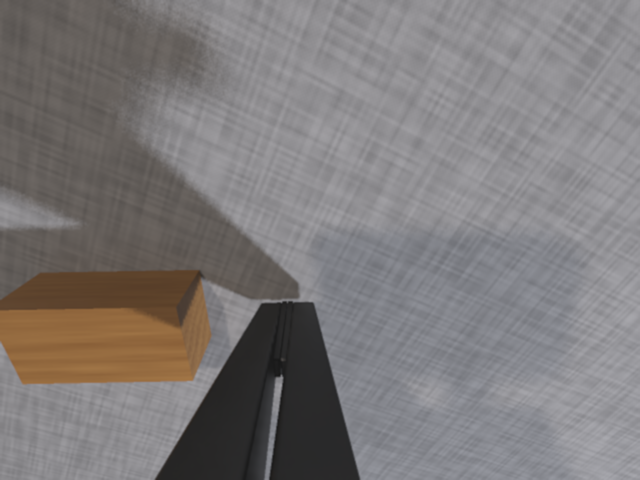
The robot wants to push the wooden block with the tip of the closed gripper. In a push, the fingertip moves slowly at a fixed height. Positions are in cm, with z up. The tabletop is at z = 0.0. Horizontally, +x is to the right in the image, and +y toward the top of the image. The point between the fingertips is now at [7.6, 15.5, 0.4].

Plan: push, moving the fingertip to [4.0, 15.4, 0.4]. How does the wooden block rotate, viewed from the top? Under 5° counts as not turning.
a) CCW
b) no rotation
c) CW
b

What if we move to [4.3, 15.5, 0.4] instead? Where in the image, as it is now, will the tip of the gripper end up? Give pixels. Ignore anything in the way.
[182, 309]

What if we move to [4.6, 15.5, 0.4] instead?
[190, 309]
